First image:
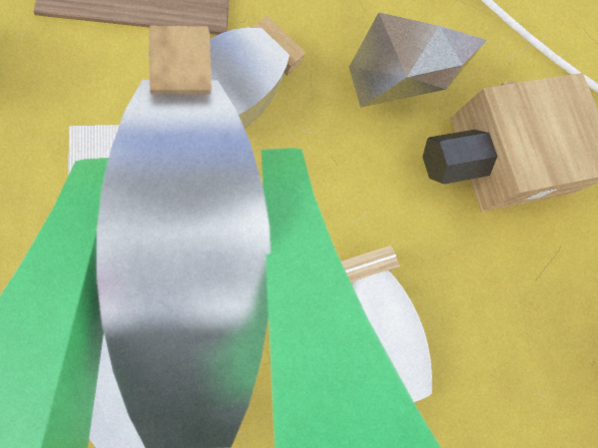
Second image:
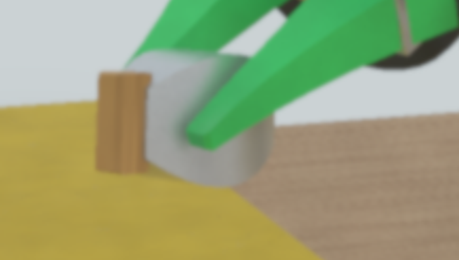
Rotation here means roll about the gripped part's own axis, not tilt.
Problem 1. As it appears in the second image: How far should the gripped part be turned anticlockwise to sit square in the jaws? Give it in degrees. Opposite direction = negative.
-9
